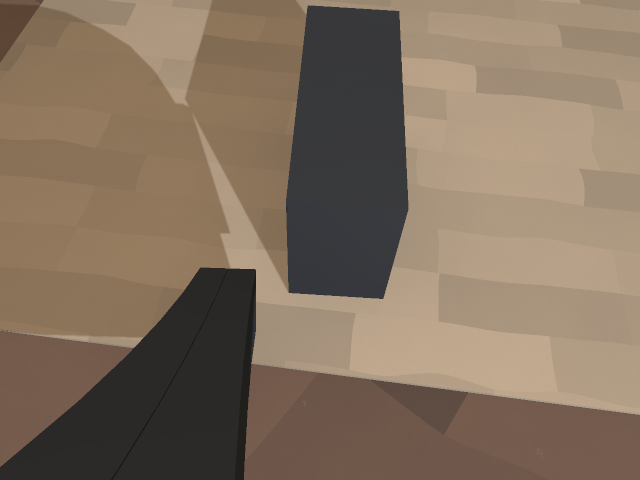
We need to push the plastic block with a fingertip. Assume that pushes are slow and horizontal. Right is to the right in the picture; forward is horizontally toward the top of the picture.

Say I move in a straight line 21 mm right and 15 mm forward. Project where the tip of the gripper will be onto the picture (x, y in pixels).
(311, 250)

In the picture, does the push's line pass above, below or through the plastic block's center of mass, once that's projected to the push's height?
Below it

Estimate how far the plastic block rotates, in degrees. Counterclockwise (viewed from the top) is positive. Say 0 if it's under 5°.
15
